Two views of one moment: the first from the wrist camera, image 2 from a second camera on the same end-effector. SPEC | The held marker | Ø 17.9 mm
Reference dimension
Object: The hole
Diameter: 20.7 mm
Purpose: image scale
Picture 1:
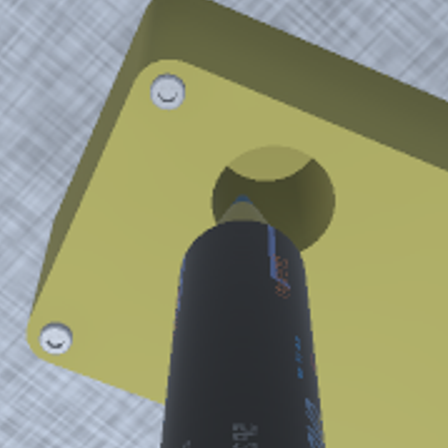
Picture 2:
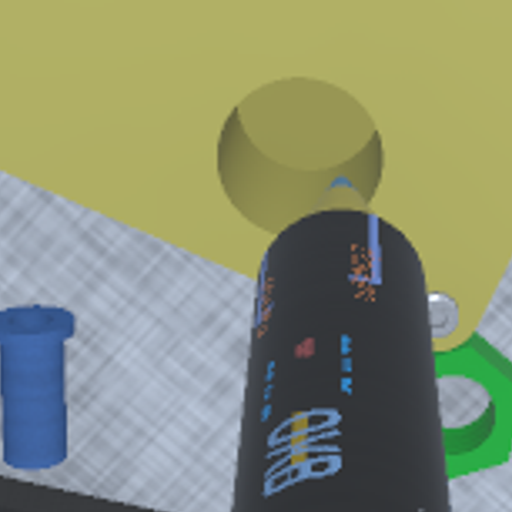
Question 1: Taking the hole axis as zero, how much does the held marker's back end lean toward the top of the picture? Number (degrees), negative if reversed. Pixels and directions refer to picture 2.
-4

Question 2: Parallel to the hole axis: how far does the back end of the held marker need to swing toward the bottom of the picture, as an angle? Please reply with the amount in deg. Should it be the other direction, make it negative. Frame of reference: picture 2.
-4

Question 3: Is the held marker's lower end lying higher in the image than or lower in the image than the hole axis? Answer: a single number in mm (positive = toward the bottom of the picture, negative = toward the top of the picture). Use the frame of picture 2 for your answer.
2.1

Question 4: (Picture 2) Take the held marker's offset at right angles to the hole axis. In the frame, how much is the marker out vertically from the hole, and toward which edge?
2.1 mm, toward the bottom edge

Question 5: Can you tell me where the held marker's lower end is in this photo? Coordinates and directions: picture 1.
(242, 199)

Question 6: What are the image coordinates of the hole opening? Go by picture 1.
(273, 202)

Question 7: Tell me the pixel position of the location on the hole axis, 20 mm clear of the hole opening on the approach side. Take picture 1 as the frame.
(278, 256)

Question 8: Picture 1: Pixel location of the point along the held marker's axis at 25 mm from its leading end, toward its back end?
(242, 257)

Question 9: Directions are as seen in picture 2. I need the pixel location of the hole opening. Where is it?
(299, 158)

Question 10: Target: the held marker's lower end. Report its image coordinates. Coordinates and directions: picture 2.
(341, 183)

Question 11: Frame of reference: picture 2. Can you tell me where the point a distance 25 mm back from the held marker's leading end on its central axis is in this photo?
(341, 259)

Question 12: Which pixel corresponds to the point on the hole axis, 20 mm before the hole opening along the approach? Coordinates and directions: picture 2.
(292, 203)

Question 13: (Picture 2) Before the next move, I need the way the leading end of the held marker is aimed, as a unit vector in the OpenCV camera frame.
[0.00, -0.33, 0.94]

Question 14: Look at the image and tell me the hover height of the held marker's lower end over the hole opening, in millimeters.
3.5

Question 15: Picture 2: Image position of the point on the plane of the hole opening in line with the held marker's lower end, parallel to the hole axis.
(341, 175)

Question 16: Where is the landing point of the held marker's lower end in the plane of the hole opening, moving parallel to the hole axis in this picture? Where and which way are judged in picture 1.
(242, 191)

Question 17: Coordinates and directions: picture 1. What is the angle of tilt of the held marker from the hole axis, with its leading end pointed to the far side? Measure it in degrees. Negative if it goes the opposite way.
4

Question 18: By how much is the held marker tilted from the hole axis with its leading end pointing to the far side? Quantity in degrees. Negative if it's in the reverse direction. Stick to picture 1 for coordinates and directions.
4
